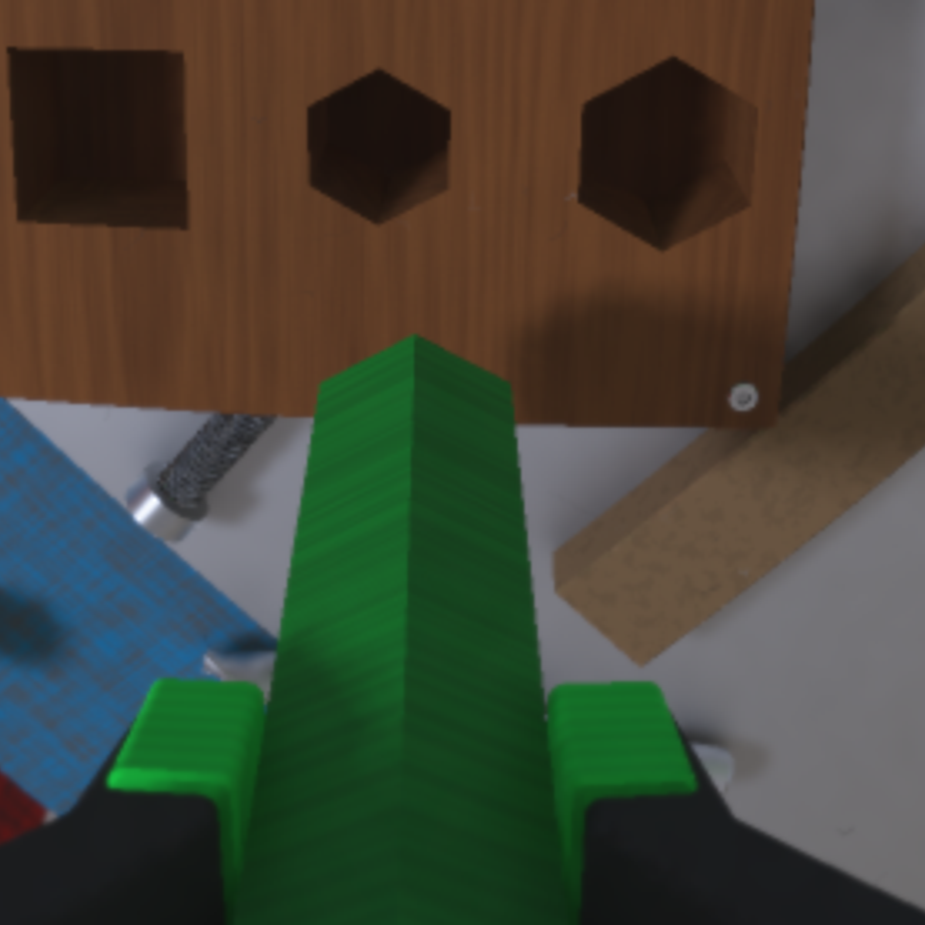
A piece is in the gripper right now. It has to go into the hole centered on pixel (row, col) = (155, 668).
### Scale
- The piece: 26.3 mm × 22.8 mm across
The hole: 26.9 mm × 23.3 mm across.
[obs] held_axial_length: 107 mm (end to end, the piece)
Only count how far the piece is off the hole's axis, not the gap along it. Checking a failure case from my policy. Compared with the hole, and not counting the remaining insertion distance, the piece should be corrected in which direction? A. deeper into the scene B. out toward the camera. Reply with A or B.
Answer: B

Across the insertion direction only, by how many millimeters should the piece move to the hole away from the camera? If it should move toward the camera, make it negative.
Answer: -24.6 mm

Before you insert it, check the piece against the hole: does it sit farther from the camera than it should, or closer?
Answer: Farther

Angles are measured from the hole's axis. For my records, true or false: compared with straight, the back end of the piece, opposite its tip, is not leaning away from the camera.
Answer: False

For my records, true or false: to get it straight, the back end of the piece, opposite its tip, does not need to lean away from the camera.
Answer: True

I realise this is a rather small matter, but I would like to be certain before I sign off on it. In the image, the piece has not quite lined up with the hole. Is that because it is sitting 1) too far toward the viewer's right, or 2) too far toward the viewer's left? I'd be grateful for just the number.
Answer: 2

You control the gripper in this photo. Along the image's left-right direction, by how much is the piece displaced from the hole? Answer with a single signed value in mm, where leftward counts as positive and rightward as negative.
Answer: +34.9 mm

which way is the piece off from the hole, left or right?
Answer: left

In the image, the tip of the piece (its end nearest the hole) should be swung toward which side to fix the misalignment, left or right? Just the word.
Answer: right

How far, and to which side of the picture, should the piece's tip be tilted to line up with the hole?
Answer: 2° to the right
